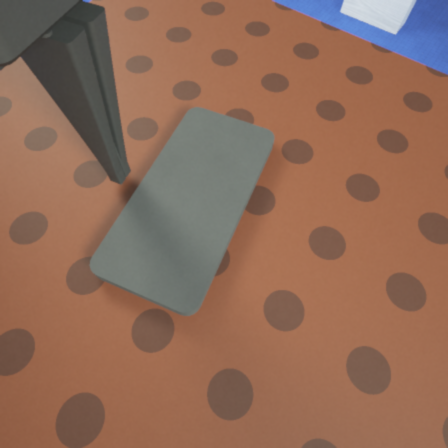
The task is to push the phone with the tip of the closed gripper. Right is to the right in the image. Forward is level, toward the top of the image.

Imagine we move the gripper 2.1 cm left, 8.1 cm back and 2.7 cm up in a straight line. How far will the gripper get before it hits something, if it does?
All the way
